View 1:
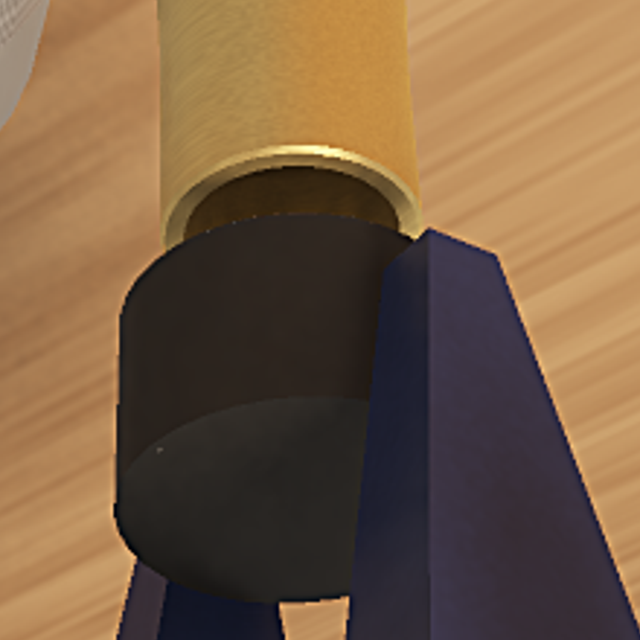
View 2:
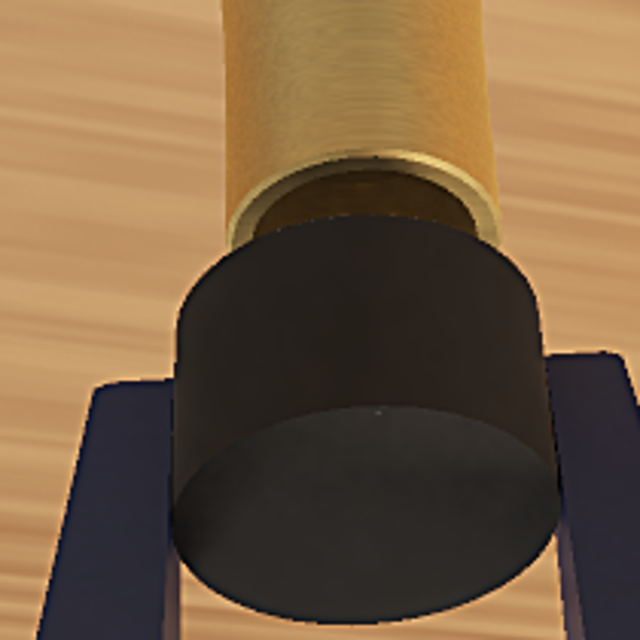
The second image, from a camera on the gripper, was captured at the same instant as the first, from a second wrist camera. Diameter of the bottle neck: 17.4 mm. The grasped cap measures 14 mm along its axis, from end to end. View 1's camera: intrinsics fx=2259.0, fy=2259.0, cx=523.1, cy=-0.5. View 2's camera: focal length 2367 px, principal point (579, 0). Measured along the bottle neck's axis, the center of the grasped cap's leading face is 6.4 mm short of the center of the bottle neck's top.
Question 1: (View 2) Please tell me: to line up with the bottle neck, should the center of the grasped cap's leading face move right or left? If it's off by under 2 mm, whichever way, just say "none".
none

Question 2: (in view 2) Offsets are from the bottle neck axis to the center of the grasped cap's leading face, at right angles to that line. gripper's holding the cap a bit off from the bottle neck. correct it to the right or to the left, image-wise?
to the right

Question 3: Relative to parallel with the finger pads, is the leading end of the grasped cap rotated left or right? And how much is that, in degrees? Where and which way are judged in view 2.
0 degrees
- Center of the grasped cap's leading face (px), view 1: (294, 321)
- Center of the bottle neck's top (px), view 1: (292, 237)
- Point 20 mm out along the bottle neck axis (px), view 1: (303, 495)
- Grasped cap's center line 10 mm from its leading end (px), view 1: (299, 452)
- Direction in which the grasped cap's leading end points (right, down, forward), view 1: [-0.10, -0.70, 0.71]
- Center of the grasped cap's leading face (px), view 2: (358, 329)
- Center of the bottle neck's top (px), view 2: (365, 244)
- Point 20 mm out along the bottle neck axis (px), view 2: (379, 514)
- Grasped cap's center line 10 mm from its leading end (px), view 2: (365, 465)
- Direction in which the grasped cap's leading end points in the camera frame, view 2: [-0.10, -0.70, 0.71]
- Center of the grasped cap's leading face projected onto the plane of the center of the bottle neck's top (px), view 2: (354, 248)
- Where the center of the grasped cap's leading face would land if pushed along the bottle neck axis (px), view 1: (290, 244)
